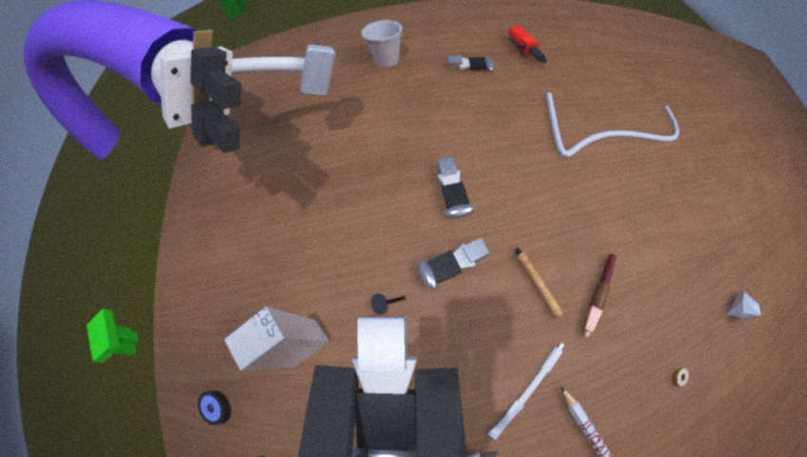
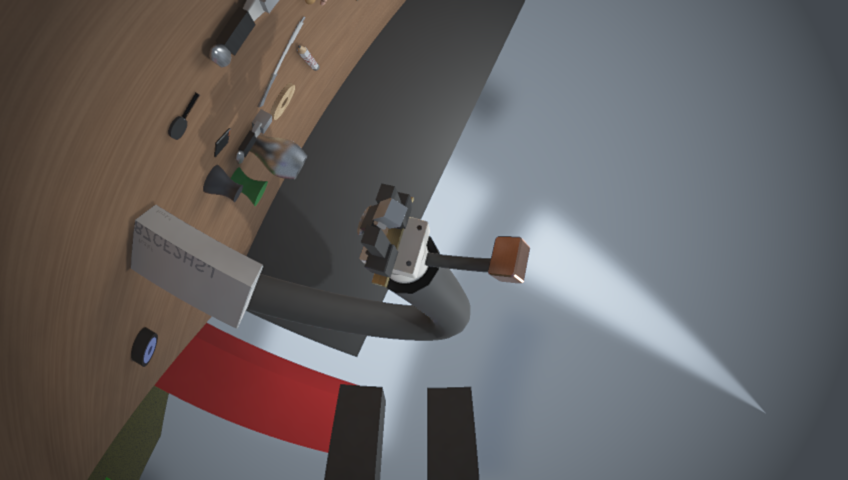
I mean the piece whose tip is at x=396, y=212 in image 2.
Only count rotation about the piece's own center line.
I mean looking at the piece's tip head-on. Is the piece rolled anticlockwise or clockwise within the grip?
Clockwise
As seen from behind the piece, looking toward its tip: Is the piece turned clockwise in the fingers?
No
